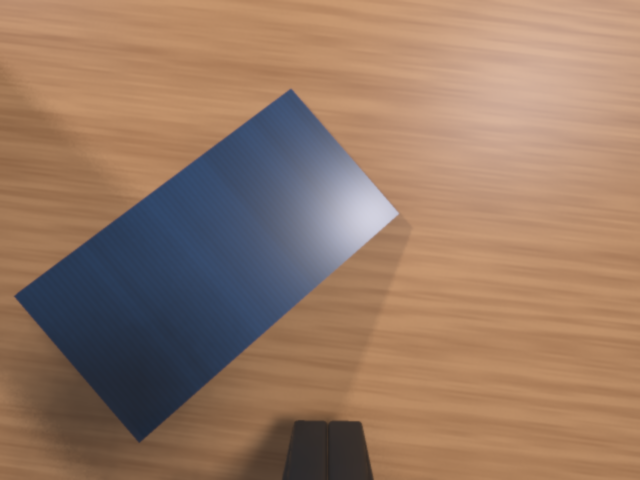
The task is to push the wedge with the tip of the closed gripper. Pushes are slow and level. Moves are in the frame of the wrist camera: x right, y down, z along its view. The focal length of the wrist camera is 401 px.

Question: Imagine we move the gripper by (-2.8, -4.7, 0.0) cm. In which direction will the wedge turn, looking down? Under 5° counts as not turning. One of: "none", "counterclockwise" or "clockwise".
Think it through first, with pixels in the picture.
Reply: The push goes from (327, 444) to (237, 296).
In the picture, it goes mostly up.
The center of mass is at (194, 278). Projected to the push's height, it's at (188, 279).
The push's line passes right of the center of mass.
Pushing up, right of the center of mass, turns it counterclockwise.
Answer: counterclockwise

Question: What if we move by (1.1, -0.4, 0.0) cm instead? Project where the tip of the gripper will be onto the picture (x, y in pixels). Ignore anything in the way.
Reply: (364, 433)
